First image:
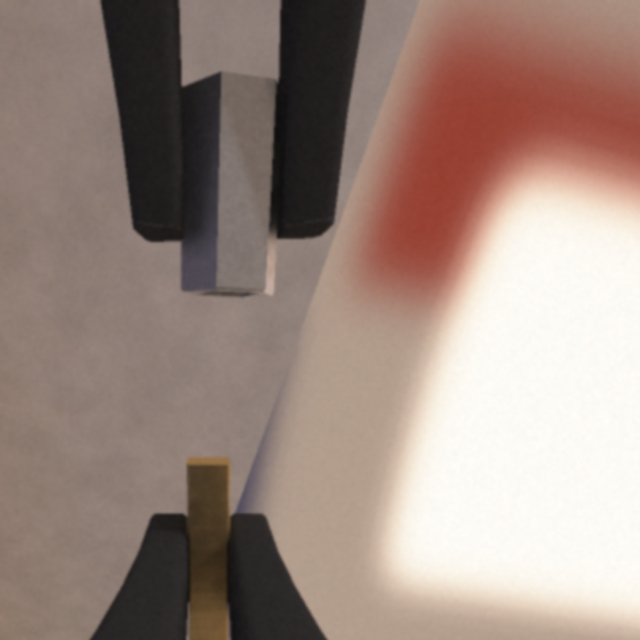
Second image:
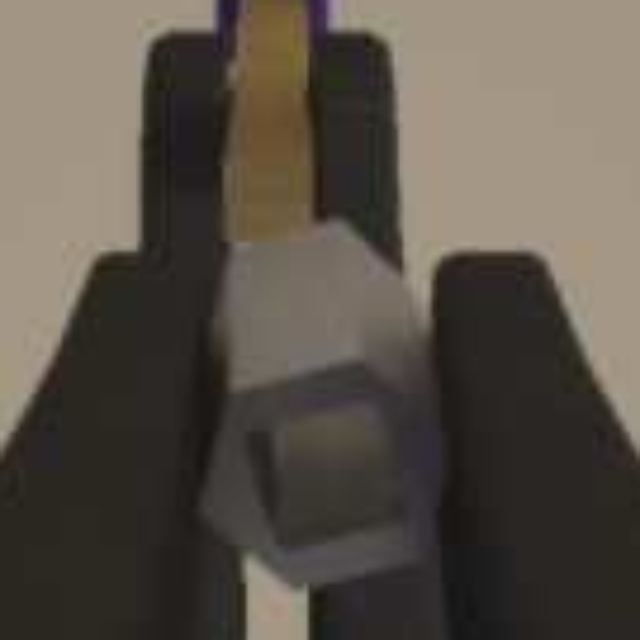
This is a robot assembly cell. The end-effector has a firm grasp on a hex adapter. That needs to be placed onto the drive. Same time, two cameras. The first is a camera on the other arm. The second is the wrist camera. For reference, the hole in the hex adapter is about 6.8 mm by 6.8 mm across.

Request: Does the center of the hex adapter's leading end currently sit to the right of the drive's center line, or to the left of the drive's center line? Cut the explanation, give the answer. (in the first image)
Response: Right

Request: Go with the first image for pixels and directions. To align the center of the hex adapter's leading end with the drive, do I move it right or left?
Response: Left

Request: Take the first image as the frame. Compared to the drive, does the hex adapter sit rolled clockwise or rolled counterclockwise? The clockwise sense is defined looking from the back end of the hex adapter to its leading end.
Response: Counterclockwise

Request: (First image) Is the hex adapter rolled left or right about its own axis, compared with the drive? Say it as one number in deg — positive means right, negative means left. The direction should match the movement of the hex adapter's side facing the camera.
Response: +15

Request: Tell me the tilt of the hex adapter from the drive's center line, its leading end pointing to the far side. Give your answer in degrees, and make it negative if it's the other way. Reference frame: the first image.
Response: -1

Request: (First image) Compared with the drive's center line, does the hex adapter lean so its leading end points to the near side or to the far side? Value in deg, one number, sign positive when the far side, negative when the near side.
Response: -1

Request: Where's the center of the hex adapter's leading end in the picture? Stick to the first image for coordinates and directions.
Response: (228, 293)

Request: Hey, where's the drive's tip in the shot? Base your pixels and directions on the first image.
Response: (208, 460)

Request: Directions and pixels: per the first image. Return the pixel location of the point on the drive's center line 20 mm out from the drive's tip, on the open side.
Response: (208, 313)

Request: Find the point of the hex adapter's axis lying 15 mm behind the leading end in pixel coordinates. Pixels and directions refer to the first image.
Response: (232, 162)

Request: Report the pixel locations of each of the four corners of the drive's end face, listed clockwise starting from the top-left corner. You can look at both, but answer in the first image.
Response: (187, 456), (229, 456), (230, 464), (186, 464)

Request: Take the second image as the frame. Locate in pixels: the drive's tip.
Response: (268, 199)

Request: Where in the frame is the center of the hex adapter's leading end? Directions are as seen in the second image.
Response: (310, 318)

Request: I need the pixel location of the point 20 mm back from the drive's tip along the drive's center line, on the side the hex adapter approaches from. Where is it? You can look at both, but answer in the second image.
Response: (266, 299)

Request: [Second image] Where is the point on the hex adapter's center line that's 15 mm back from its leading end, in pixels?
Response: (320, 419)

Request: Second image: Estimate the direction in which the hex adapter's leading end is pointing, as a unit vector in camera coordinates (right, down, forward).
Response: [-0.05, -0.42, 0.91]

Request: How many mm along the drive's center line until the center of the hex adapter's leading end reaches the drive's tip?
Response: 22.4 mm

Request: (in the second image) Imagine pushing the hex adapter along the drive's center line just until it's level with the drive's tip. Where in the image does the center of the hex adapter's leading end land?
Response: (306, 204)

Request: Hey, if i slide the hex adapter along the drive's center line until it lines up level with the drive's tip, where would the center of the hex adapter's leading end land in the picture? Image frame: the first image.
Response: (226, 460)
